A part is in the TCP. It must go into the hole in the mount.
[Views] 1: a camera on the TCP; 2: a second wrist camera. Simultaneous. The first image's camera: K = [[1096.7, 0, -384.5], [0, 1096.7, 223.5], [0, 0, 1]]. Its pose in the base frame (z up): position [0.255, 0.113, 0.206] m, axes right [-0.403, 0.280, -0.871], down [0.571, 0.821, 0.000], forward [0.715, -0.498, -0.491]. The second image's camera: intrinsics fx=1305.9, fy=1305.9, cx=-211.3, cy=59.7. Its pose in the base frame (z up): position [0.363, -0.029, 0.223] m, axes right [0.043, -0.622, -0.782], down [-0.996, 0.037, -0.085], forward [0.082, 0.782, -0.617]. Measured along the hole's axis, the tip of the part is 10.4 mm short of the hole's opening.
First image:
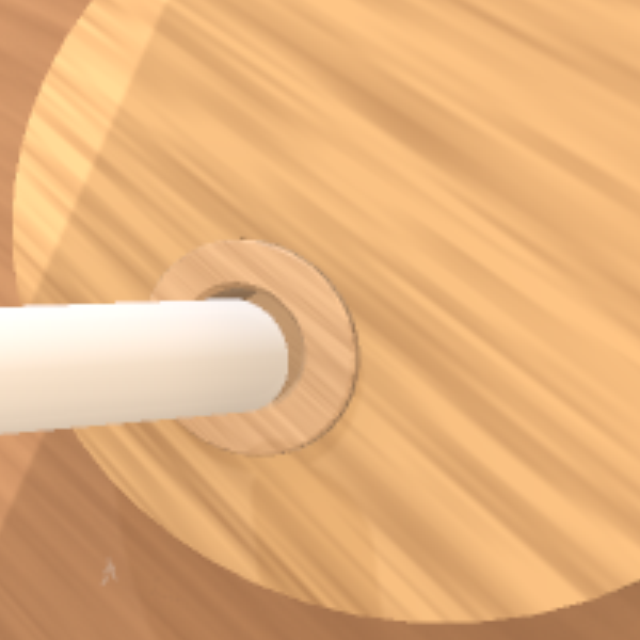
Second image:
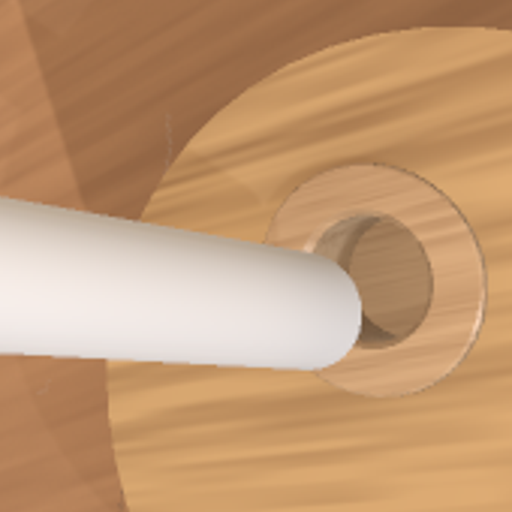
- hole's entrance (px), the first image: [238, 347]
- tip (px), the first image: [235, 355]
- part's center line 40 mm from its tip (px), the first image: [26, 368]
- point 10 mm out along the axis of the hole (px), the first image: [199, 350]
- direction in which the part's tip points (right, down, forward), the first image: [0.92, 0.00, 0.39]
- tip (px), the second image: [304, 310]
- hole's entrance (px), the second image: [363, 278]
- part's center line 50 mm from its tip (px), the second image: [107, 287]
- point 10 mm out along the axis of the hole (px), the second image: [327, 279]
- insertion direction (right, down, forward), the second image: [0.78, 0.08, 0.62]
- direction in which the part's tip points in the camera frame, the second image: [0.73, 0.18, 0.66]
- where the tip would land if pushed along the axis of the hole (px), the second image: [341, 308]
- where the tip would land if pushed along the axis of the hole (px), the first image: [275, 351]
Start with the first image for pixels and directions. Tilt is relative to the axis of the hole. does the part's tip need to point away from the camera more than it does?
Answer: yes
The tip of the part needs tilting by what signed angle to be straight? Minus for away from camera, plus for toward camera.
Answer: -7°
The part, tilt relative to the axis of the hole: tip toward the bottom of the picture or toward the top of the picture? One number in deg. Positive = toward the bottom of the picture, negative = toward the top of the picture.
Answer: 1
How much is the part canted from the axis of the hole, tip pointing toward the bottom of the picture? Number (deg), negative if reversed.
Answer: 1
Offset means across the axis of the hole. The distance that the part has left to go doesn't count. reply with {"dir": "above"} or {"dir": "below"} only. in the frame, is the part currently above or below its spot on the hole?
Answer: {"dir": "below"}
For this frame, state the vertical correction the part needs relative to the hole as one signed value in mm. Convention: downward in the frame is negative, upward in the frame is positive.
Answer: +1.2 mm
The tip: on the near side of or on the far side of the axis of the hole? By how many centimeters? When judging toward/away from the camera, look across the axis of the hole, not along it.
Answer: near side, 0.57 cm
